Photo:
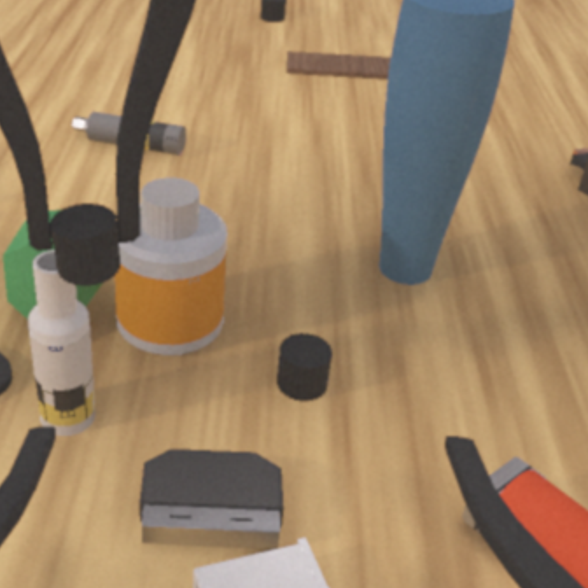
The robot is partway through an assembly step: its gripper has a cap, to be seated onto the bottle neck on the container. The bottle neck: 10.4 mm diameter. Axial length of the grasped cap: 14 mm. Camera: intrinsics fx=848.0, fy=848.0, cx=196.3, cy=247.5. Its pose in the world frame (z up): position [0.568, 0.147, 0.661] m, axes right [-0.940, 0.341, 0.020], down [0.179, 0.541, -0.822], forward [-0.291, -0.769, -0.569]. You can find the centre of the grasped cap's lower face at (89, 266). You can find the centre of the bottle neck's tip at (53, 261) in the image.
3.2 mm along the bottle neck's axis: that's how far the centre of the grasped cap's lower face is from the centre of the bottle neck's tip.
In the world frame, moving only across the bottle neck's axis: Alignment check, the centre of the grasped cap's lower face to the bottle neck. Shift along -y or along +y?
-y
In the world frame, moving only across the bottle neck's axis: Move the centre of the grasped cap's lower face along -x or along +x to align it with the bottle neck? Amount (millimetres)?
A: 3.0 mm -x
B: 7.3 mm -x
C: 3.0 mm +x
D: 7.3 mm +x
D
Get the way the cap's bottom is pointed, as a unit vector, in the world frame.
[-0.05, 0.01, -1.00]
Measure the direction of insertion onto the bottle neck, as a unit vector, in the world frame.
[0.00, 0.00, -1.00]
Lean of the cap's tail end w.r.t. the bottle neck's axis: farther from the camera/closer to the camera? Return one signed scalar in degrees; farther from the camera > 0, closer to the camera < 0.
0
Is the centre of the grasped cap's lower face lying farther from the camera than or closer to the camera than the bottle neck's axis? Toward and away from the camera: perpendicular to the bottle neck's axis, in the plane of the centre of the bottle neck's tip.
closer
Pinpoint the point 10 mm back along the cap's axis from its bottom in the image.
(85, 233)
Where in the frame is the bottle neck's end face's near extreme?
(53, 273)
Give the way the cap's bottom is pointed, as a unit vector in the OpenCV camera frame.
[0.03, 0.82, 0.58]
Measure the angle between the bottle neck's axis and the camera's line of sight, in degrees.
55°
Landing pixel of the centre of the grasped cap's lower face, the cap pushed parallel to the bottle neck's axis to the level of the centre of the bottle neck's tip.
(89, 276)
